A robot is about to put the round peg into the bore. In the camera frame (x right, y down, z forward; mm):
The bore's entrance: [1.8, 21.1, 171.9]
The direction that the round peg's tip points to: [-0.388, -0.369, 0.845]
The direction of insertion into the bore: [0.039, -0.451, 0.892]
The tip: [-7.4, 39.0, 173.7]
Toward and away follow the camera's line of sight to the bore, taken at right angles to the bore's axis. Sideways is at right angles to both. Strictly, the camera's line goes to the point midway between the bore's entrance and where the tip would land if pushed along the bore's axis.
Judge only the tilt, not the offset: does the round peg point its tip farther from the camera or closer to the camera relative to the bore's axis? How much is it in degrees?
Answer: 5 degrees farther
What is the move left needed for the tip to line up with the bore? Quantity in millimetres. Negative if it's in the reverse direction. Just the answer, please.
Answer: -7.6
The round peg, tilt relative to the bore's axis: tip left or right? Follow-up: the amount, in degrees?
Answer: 25 degrees left
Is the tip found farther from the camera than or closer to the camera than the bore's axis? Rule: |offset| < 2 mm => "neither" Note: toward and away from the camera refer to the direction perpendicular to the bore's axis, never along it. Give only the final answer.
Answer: Farther
